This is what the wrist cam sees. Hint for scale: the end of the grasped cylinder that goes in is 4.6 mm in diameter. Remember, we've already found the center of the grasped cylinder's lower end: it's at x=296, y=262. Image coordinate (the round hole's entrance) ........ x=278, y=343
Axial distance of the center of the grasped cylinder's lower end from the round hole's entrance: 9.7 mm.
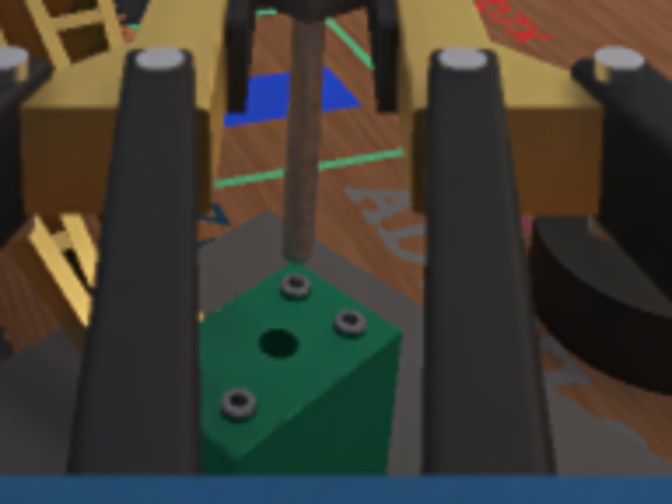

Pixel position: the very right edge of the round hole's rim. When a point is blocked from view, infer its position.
x=299, y=345
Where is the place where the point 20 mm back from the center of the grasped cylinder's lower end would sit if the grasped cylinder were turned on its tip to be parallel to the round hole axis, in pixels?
x=309, y=128
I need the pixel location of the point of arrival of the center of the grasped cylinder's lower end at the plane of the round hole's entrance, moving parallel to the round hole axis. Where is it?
x=290, y=325
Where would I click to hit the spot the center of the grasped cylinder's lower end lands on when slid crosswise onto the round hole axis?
x=284, y=279
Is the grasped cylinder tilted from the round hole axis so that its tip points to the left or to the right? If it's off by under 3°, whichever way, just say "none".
none
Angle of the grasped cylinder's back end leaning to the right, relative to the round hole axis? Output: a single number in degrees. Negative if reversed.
-2.3
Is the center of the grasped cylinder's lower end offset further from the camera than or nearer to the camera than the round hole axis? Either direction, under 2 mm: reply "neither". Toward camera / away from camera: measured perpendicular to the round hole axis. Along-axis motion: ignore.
further
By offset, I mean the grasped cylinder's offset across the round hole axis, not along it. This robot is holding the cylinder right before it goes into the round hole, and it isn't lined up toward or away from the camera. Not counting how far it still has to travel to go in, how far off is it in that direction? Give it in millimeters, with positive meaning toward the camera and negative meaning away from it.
-3.8 mm
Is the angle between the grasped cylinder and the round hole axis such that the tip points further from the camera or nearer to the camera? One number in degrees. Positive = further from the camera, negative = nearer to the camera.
-5.4
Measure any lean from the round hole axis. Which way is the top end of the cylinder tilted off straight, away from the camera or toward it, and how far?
Away from the camera, 5.4 degrees
